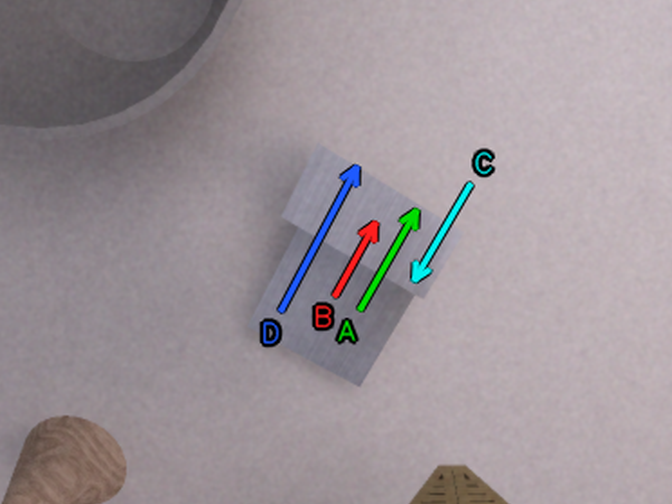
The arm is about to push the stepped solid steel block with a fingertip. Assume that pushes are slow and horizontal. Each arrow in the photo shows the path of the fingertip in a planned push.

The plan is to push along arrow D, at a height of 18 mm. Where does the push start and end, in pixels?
From [281, 310] to [356, 168]

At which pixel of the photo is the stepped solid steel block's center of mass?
[362, 251]

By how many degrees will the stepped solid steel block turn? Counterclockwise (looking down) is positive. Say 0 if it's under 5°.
-47
